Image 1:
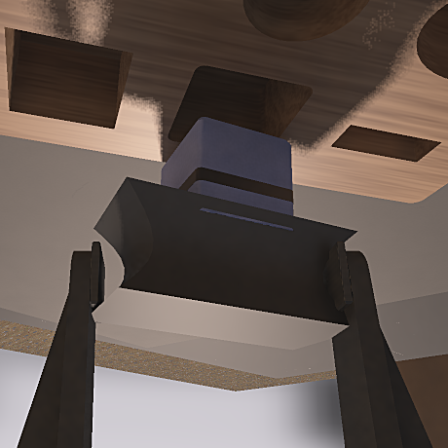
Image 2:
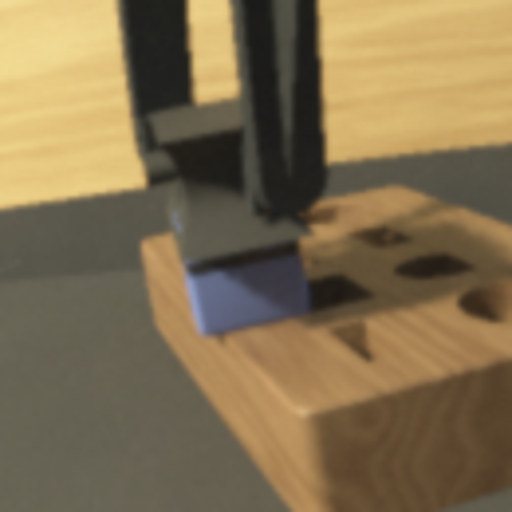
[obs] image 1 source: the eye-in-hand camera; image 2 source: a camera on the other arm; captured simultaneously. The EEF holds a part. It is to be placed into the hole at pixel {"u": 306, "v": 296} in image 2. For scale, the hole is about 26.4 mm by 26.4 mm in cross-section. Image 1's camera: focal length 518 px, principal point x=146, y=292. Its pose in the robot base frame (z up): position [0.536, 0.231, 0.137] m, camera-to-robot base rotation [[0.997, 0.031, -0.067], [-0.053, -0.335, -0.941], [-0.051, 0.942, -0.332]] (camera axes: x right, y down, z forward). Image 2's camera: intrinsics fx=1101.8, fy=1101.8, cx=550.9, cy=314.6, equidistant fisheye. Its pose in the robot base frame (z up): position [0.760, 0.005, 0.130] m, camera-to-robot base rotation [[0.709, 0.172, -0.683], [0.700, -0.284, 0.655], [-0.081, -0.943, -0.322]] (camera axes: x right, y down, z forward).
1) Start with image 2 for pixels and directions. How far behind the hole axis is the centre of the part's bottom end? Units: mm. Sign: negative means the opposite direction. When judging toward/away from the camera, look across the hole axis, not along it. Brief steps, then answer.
Image 2: tip at x=249, y=311, hole at x=306, y=296
Image 1: tip at x=223, y=154, hole at x=235, y=116
Let g be the gap along the axis, d the offset away from image 2's camera, and s the offset to the right in image 2
s ≈ -13.5 mm
In image 2 it looks -1.3 mm out along the axis: 0.96 g + 0.28 d + 0.01 s = -1.3
In image 1 it looks -3.1 mm across the axis (right is positive): -0.81 d + 0.58 s = -3.1
Solving: g = 0.5 mm, d = -5.8 mm
So: -5.8
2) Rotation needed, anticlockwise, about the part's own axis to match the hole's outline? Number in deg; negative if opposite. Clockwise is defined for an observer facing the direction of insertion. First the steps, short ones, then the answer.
Across its tip, its midline runs from x=198, y=323 to x=300, y=300
Matched to the hole, that would run from x=200, y=324 to x=298, y=298
So it's rolled about 8° clockwise
So: 8
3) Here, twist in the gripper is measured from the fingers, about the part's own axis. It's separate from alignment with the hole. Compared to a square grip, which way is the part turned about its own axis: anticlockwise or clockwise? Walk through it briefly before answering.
Across its tip, its midline runs from x=198, y=323 to x=300, y=300
Square in the fingers, that would run from x=203, y=327 to x=294, y=296
So it's rolled about 20° clockwise
So: Clockwise
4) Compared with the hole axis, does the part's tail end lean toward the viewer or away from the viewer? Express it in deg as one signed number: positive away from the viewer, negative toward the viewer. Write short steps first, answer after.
If it were straight, the part would be seen about 73° from end-on
It's seen about 73° from end-on
Its tail end leans 73 - 73 = 0°
So: 0
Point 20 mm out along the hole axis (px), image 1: x=235, y=192
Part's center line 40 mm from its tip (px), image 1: x=221, y=302
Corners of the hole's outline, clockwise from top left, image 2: x=238, y=296, x=340, y=272, x=379, y=296, x=268, y=323
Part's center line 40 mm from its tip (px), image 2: x=218, y=138
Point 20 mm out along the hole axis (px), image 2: x=294, y=212
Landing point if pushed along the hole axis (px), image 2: x=250, y=313
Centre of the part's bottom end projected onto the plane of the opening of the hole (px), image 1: x=223, y=153
